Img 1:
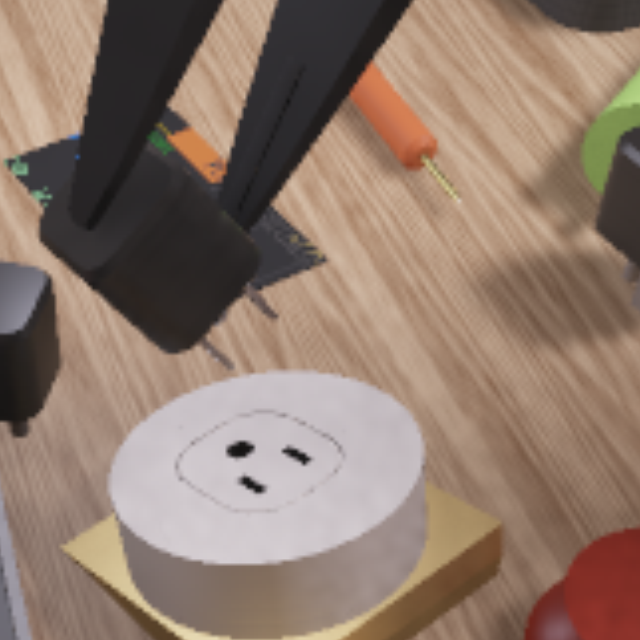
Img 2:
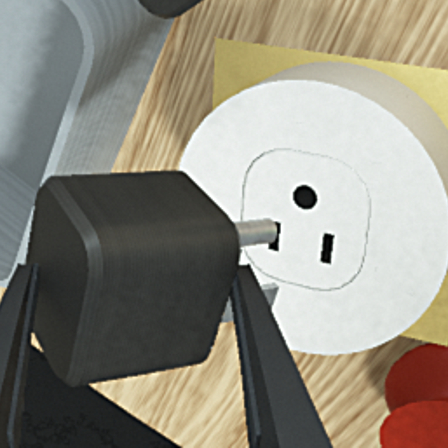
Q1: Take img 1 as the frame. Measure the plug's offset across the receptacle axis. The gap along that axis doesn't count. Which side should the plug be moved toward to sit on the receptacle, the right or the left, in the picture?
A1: right

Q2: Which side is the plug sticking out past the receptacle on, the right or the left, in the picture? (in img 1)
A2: left

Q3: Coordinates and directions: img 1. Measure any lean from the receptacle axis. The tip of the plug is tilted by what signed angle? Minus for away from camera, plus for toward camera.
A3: -14°

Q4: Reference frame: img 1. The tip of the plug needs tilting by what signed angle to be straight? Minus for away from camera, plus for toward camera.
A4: +14°

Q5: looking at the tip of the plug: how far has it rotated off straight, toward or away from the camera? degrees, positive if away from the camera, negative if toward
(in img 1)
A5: +14°

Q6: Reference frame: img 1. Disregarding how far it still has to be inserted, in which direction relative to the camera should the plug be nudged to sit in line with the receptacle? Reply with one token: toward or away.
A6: toward

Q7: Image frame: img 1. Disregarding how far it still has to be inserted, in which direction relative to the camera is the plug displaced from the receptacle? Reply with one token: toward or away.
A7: away

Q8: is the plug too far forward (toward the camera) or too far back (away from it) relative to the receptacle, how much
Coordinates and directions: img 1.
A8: too far back, 6 mm

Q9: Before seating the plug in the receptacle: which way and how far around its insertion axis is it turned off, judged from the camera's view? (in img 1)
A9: clockwise 11°

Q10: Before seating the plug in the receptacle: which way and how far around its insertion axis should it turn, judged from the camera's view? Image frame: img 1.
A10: counterclockwise 11°

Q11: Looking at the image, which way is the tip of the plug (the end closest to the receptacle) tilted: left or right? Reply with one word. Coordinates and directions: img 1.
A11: right

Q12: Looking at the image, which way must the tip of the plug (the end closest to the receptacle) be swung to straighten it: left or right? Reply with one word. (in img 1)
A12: left

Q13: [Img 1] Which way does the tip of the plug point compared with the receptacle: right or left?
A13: Right
